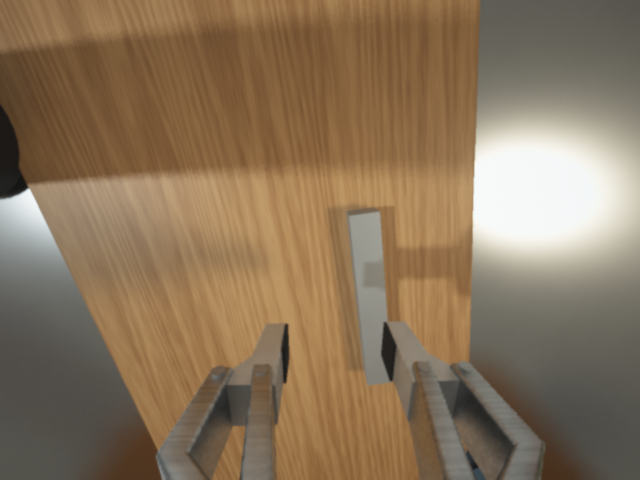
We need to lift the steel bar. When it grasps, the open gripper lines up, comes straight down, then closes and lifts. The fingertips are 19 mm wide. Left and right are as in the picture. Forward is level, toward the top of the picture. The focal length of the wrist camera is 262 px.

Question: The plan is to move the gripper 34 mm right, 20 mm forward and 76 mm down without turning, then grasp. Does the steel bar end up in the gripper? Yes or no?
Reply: Yes

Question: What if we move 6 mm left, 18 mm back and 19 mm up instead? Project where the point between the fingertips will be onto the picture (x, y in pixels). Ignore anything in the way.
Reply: (324, 402)

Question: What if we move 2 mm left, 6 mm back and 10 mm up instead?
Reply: (333, 365)

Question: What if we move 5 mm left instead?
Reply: (325, 339)

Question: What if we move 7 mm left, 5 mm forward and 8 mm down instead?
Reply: (320, 321)
